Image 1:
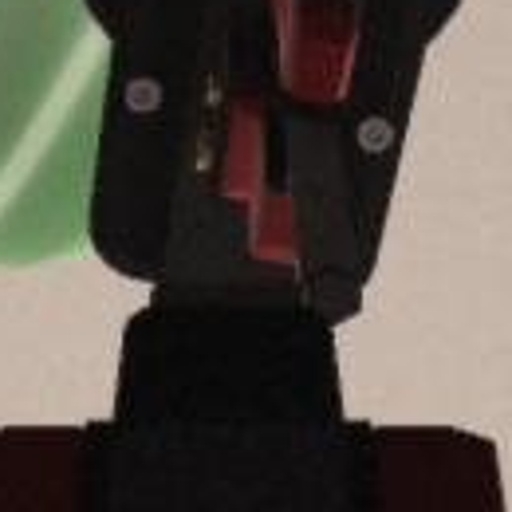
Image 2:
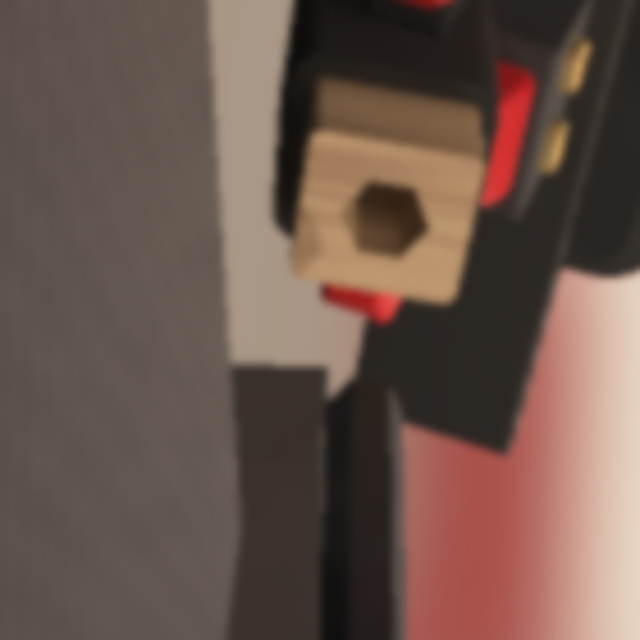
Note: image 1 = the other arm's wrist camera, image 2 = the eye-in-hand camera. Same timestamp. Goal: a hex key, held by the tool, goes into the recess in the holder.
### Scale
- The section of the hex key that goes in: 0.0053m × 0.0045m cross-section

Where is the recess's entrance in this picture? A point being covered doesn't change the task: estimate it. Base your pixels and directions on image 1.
(228, 359)
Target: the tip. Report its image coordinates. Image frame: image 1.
(331, 298)
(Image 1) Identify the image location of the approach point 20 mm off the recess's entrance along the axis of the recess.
(228, 252)
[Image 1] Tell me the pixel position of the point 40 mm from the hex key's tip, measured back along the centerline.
(309, 132)
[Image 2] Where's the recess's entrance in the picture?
(385, 220)
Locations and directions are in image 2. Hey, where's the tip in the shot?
(363, 407)
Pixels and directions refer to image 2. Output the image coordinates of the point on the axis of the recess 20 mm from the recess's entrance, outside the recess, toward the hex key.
(387, 392)
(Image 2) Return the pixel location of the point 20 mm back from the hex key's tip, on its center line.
(363, 603)
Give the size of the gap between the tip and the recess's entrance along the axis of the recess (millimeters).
10 mm
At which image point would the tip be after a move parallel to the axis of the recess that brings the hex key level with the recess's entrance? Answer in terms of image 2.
(363, 321)
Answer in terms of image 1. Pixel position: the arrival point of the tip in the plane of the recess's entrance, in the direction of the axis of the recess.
(339, 357)
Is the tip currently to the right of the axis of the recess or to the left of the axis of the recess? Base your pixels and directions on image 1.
right
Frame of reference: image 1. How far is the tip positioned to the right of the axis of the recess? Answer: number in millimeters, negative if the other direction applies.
8
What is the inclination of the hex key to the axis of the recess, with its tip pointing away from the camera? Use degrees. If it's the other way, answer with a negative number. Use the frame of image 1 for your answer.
0
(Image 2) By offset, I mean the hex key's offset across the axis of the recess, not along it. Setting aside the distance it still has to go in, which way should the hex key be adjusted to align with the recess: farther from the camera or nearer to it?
Nearer
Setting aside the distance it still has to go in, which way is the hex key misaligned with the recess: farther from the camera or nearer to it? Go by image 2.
Farther
